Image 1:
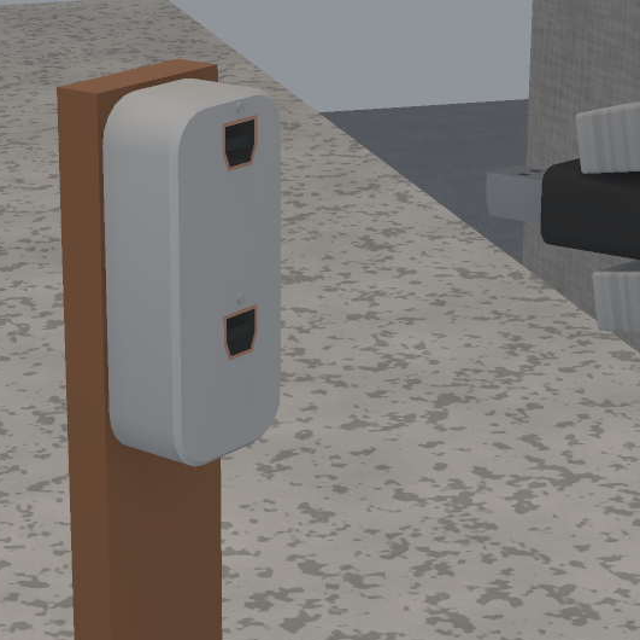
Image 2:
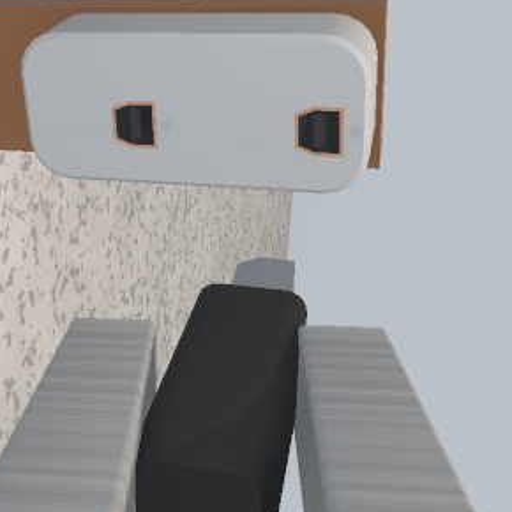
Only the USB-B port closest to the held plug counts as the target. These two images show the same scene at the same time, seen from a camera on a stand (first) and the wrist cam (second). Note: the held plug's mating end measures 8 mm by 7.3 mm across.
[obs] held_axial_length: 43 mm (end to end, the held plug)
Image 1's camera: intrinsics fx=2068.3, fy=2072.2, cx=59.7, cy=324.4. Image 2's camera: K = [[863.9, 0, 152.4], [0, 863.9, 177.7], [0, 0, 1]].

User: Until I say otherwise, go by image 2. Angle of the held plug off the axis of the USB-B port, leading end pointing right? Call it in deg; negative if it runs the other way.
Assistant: -1

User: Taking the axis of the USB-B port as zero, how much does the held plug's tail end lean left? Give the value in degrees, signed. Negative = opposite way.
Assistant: -1

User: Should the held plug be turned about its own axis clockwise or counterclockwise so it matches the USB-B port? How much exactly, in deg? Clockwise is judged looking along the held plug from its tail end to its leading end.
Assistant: counterclockwise, 2°

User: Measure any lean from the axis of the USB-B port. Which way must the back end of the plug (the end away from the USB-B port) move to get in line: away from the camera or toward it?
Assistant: Away from the camera

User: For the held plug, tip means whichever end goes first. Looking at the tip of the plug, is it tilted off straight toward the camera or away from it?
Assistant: Away

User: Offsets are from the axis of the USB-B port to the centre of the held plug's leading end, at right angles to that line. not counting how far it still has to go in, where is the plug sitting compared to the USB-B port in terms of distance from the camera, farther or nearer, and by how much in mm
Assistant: farther, 1.2 mm

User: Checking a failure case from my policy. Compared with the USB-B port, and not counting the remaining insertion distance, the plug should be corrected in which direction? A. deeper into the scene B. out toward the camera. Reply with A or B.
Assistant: B
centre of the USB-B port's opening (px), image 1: (239, 143)
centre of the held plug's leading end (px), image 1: (499, 190)
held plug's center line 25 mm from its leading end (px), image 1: (635, 211)
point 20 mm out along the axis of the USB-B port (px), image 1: (329, 159)
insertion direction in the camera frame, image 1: [-0.72, -0.19, 0.67]
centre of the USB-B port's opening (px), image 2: (318, 131)
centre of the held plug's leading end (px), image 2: (265, 284)
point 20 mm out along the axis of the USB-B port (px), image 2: (304, 175)
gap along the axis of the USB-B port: 5.35 cm
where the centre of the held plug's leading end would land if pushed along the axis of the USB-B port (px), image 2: (315, 137)
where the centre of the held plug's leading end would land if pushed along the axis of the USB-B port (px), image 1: (243, 146)

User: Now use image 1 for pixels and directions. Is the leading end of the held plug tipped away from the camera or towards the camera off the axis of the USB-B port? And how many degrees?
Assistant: away, 3°
